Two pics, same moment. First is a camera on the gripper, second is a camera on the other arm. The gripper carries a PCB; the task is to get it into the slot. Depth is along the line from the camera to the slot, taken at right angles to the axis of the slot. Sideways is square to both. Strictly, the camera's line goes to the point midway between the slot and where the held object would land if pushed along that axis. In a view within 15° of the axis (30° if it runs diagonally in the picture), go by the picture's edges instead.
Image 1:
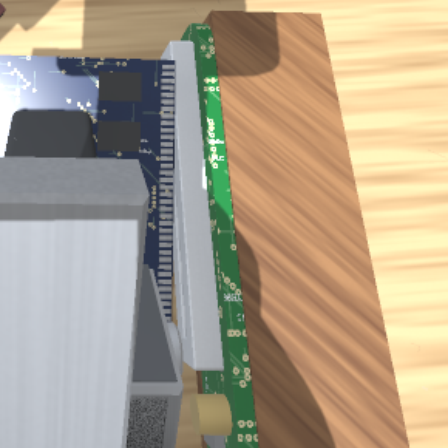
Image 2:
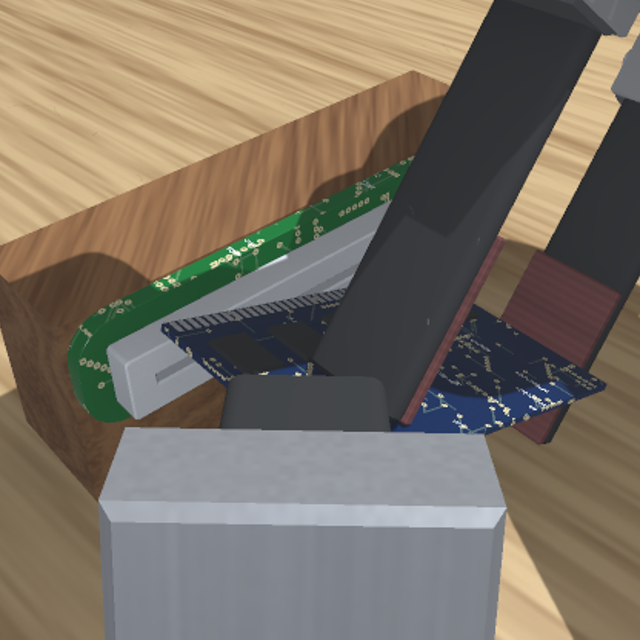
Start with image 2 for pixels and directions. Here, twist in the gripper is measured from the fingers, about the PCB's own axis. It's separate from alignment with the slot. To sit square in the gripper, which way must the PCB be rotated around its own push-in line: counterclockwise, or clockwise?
It must be rotated clockwise, by 20.9 degrees.
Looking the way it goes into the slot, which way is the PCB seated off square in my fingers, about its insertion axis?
Counterclockwise
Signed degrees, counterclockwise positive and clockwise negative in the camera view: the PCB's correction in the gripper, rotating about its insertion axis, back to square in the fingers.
-20.9°
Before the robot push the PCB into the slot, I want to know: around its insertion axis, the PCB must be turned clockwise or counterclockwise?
Counterclockwise
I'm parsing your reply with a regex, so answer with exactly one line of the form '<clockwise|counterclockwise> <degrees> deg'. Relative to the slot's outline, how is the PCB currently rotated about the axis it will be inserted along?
clockwise 18.5 deg
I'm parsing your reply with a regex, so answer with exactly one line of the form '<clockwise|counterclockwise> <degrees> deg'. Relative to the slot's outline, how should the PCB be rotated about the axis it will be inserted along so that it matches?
counterclockwise 18.5 deg
